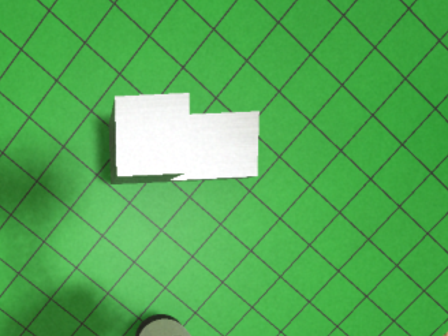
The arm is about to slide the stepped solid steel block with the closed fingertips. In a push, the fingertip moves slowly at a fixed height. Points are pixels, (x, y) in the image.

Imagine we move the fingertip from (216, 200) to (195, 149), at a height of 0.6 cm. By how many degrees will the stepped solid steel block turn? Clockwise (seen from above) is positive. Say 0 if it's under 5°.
-29

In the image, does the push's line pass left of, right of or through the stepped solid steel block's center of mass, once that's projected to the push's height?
Right of it
